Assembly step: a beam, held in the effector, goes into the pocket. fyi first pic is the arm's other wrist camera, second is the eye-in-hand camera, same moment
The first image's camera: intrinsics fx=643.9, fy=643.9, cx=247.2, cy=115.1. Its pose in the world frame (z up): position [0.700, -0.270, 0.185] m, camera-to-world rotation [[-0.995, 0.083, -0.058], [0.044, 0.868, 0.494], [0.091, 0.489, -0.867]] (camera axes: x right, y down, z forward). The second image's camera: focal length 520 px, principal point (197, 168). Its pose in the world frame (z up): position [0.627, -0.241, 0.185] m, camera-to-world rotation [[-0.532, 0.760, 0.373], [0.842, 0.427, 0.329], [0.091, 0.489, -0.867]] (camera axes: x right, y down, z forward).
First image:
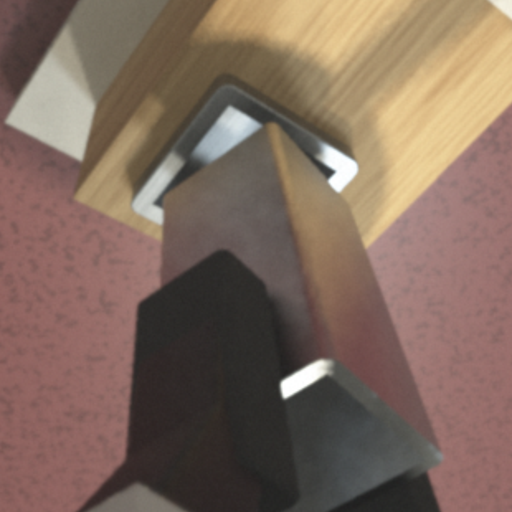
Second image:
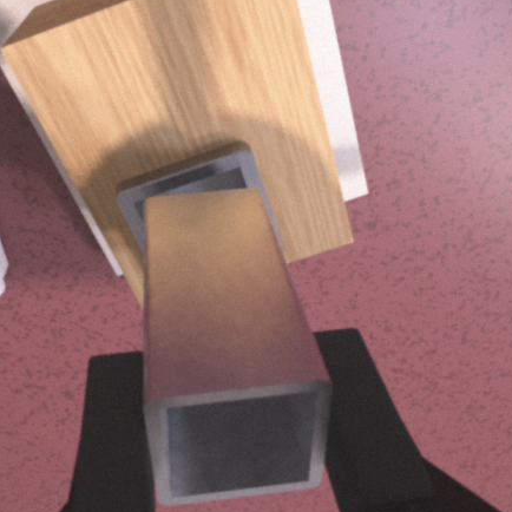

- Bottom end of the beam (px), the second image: (204, 240)
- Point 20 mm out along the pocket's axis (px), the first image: (253, 245)
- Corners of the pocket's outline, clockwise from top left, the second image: (132, 202), (240, 166), (269, 250), (171, 282)
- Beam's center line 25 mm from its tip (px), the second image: (216, 308)
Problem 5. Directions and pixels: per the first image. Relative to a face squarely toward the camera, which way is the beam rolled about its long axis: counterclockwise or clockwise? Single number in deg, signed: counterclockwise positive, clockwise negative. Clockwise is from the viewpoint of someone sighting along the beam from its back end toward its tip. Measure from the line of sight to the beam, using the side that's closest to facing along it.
29
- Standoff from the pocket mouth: 0.0097 m
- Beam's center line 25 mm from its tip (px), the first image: (272, 288)
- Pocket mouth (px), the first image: (244, 187)
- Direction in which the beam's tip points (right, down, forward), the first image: [-0.09, -0.49, 0.87]
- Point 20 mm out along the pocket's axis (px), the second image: (212, 274)
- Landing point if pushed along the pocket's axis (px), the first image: (253, 178)
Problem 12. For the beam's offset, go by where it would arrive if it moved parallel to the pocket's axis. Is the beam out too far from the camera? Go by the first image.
No
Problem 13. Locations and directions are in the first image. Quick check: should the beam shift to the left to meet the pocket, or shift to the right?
It should shift to the left.
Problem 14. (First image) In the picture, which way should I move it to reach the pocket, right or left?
left
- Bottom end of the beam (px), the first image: (258, 204)
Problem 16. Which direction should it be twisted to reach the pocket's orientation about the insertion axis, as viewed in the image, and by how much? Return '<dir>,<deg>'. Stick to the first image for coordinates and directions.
counterclockwise,16
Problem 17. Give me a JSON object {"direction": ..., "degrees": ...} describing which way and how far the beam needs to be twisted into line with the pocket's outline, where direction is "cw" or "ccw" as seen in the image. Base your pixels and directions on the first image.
{"direction": "ccw", "degrees": 16}
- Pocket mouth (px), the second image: (203, 227)
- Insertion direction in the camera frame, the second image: [-0.09, -0.49, 0.87]
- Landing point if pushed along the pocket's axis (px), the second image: (200, 219)
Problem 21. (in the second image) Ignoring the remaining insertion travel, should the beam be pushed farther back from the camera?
Yes.
